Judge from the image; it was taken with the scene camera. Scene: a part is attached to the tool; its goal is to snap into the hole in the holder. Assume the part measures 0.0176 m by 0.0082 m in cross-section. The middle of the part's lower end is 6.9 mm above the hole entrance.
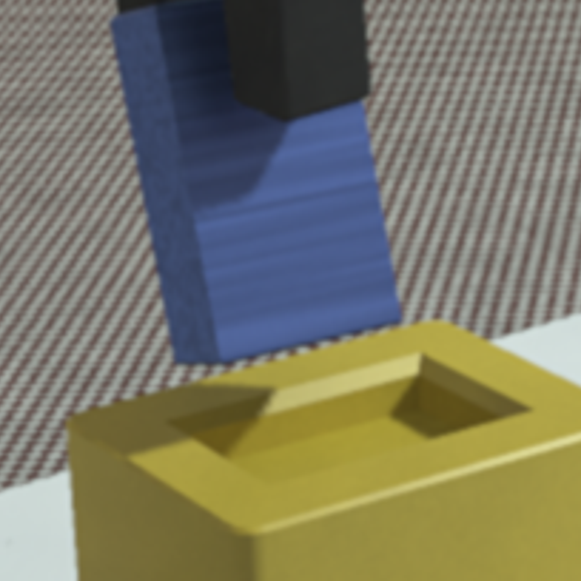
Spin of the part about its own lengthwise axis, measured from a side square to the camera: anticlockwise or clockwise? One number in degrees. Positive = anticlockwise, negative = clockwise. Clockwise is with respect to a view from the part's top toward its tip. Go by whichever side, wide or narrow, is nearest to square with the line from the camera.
+29

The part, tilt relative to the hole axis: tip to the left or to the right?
right

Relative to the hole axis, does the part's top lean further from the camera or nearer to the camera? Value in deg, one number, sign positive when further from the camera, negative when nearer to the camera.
+16

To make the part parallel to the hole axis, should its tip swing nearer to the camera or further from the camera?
further

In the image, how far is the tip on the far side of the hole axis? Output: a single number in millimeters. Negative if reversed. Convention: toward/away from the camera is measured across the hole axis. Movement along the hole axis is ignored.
-1.0

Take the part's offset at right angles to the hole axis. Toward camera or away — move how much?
1.0 mm away from the camera.

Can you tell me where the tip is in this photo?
(289, 345)

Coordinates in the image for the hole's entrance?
(348, 415)

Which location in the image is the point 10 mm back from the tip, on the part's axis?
(267, 227)

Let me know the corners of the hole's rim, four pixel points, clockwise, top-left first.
(184, 422), (417, 359), (513, 408), (274, 476)

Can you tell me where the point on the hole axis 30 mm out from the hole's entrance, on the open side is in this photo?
(337, 71)

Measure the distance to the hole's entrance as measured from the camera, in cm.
25.2 cm

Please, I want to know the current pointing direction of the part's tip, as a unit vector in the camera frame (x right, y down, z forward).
[0.18, 0.97, 0.13]

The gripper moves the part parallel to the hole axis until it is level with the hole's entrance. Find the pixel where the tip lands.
(292, 422)

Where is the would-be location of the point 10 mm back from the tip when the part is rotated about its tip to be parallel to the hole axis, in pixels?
(284, 231)
